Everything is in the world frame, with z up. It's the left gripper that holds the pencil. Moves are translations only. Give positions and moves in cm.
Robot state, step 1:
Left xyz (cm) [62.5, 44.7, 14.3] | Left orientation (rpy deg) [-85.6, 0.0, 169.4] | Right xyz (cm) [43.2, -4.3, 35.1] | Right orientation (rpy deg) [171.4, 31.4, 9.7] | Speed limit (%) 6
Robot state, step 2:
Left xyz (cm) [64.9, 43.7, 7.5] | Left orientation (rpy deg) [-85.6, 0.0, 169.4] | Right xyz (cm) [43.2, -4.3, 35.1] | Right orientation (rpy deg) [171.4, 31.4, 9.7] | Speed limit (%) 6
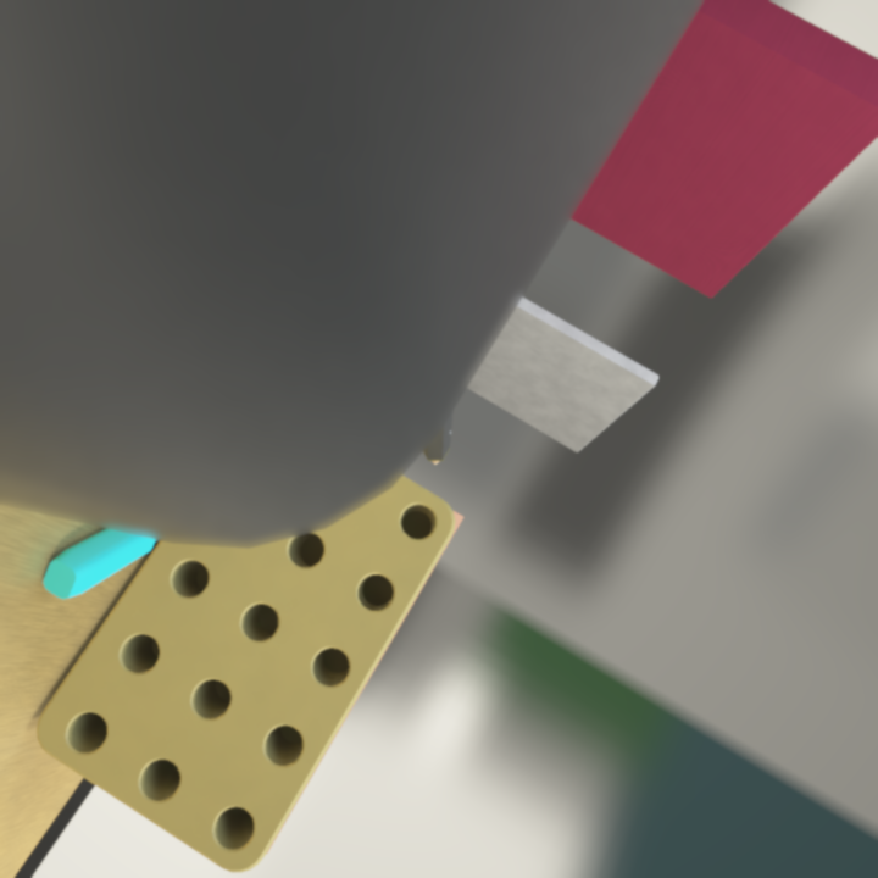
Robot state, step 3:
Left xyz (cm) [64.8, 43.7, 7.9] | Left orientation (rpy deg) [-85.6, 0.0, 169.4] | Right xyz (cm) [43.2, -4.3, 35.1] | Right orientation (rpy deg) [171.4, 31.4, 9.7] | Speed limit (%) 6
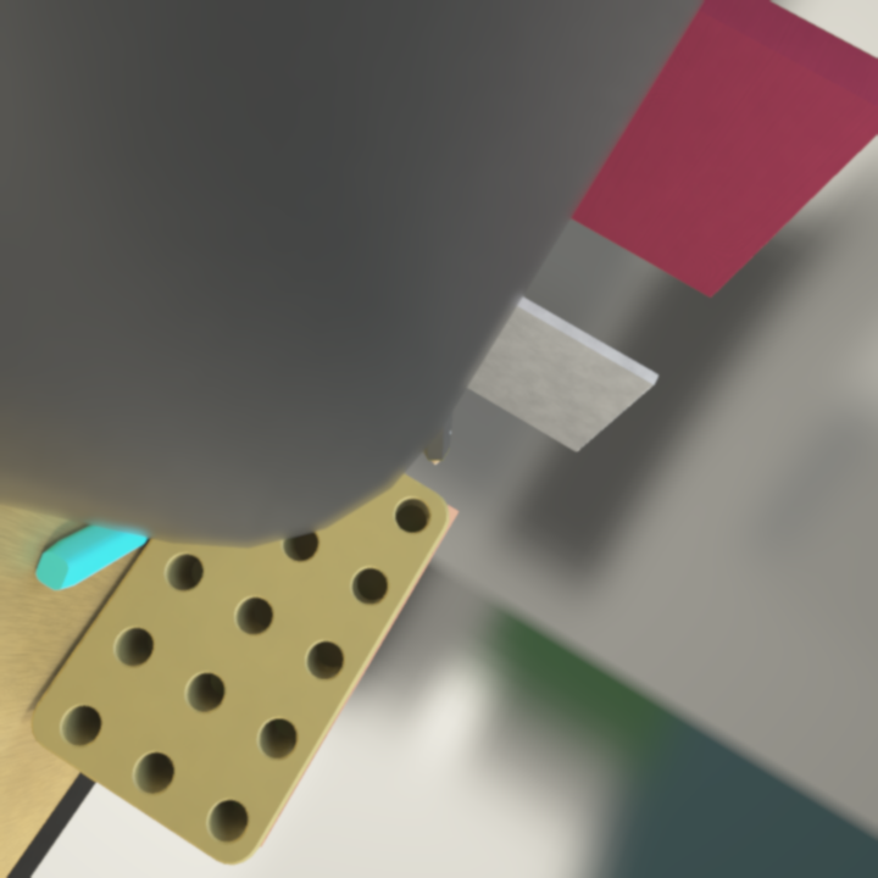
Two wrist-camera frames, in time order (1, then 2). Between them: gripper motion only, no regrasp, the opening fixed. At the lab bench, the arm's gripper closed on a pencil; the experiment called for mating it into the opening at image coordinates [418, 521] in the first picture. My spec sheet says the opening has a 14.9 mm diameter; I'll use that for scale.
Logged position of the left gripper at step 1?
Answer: [62.5, 44.7, 14.3]

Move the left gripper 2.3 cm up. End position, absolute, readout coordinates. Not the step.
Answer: [64.8, 43.7, 10.2]

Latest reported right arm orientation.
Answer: [171.4, 31.4, 9.7]
